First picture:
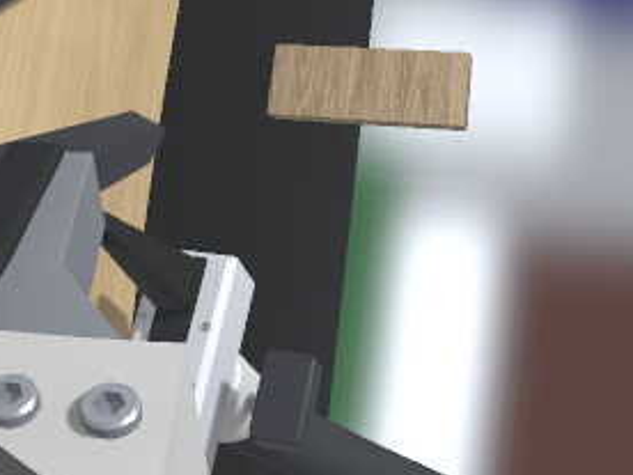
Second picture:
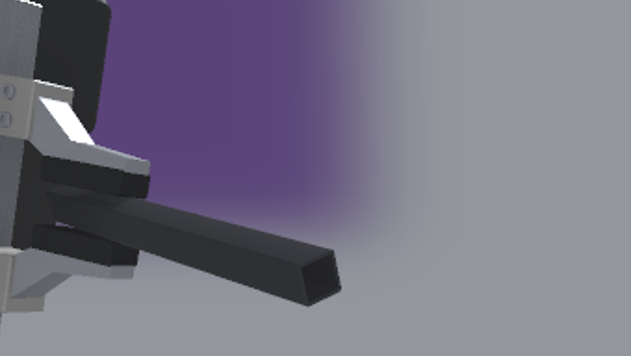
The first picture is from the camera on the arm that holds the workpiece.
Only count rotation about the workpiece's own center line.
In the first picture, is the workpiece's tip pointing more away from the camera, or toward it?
away
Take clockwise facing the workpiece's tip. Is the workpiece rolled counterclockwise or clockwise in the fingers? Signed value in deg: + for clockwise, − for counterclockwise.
-27
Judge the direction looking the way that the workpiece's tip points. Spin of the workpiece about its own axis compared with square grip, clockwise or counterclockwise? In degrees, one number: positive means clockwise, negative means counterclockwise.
27
